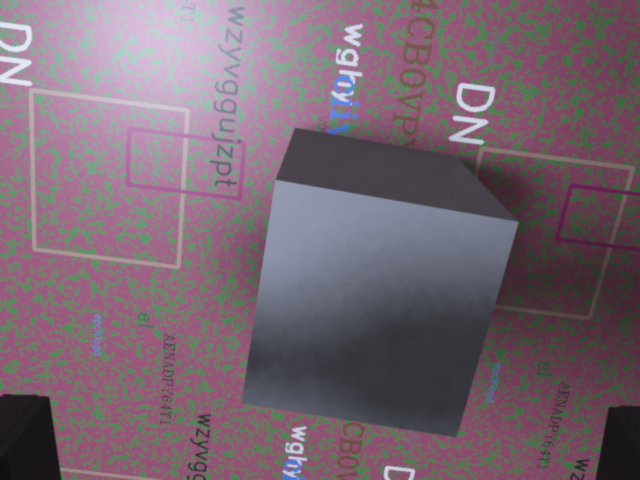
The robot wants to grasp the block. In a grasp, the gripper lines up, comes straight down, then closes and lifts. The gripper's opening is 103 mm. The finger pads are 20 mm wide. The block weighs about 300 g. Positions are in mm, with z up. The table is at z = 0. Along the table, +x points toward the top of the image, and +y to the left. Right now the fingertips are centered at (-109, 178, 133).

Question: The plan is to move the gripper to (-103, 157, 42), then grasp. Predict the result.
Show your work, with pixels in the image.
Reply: Open fingertips: (235, 251) and (553, 256)
Their height above the table: 42 mm
Way in: clear.
The fingers overlap it by 43 mm from their tips.
Width at the pads: 62 mm
Once gripped, the pads press on it about 5° from head-on.
Weight: about 300 g
Center of mass: (364, 260), 3 mm horizontally from the middle of where it's gripped
The pads can hold that.
Answer: It's held firmly, and lifts cleanly.

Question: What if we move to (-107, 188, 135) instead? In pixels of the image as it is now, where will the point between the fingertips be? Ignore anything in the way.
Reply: (270, 440)

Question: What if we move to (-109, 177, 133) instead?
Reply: (334, 446)

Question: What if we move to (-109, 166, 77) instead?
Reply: (371, 318)

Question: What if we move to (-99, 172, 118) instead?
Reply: (357, 359)

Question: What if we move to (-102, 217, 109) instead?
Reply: (151, 350)
